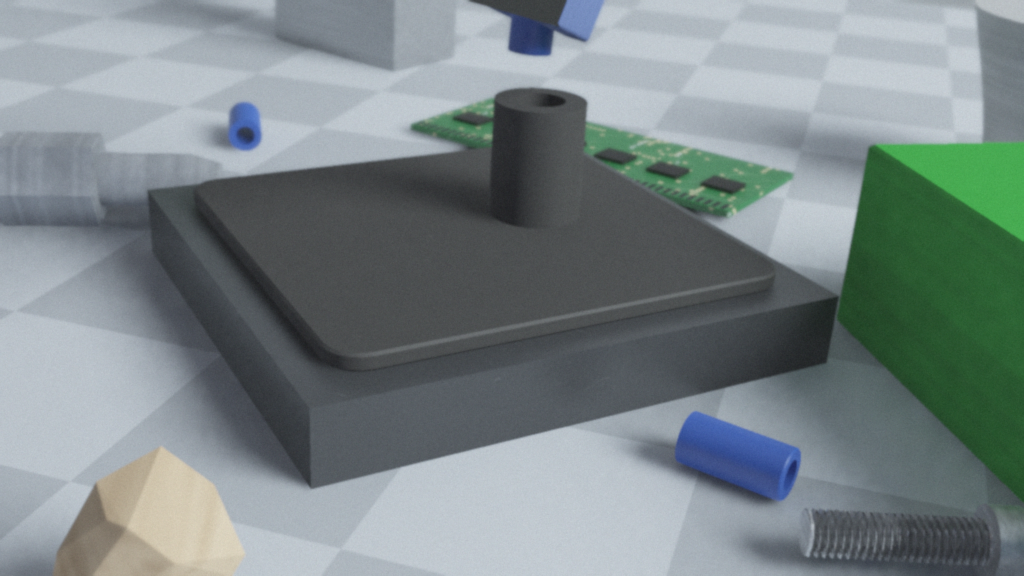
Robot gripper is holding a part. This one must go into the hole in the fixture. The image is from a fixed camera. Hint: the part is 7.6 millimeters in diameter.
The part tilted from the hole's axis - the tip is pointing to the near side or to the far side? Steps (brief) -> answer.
If it were straight, the part would be seen about 77° from end-on
It's seen about 80° from end-on
Its rear end leans 80 - 77 = 3° to the far side, so its tip points to the near side
So: Near side

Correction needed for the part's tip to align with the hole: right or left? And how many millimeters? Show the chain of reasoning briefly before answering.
Tip at [529, 51], hole at [540, 99]
Gap along the axis ≈ 7.4 mm
Pushed straight in, it lands at [526, 94]
Its miss has a component of 14.4 px left
Scale that way ≈ 5.86 px/mm
Offset = 14.4 / 5.86 = 2.5 mm
So: 2.5 mm right

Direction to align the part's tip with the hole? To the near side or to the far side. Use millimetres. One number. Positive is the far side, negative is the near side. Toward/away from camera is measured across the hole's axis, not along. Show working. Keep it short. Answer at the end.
Tip at [529, 51], hole at [540, 99]
Gap along the axis ≈ 7.4 mm
Pushed straight in, it lands at [526, 94]
Its miss has a component of 4.8 px to the far side
Scale that way ≈ 1.58 px/mm
Offset = 4.8 / 1.58 = 3.0 mm
So: -3.0

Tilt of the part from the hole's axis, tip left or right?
Left

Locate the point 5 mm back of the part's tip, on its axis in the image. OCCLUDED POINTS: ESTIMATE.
[533, 22]

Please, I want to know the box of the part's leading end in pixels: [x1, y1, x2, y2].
[507, 47, 551, 56]

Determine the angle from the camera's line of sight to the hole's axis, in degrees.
74

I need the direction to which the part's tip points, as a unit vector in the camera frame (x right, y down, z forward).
[-0.11, 0.92, 0.37]

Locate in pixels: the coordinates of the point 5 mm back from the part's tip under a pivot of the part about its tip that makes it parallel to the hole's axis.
[531, 22]
